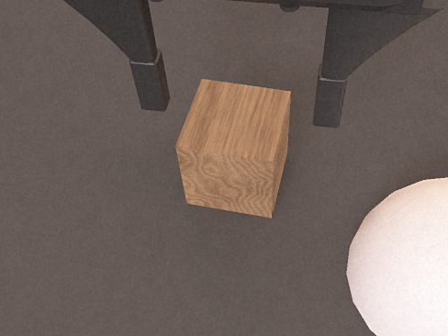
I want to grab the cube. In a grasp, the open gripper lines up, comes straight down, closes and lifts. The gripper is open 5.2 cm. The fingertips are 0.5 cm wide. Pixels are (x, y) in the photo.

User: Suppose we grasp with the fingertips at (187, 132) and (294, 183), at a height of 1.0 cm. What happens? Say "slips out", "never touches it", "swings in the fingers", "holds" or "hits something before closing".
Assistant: holds
